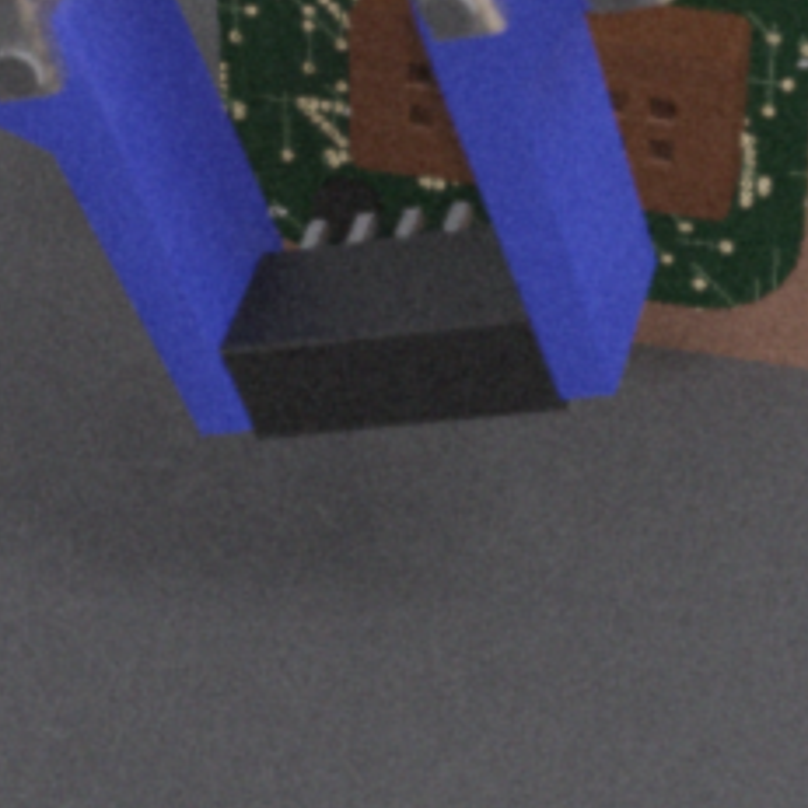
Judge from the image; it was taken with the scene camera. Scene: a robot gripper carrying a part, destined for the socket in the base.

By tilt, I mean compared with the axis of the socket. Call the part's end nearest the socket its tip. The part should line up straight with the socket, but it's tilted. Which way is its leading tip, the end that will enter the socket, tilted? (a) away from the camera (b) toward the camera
b
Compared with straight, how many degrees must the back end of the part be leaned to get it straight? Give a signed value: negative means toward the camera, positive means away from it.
-2.8°
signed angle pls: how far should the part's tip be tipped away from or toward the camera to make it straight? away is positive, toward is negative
+2.8°
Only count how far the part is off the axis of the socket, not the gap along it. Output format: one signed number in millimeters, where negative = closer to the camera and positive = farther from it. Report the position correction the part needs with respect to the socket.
-2.8
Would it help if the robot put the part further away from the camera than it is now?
No
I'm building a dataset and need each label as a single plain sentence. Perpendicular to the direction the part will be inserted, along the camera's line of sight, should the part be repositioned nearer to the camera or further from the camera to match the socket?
It should be repositioned nearer to the camera.
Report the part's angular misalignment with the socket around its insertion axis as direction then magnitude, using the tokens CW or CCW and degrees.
CCW 18.3
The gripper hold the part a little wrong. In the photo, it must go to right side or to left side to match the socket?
Right side
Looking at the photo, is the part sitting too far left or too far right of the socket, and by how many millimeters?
Too far left, 3.9 mm
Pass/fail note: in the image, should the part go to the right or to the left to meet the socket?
To the right
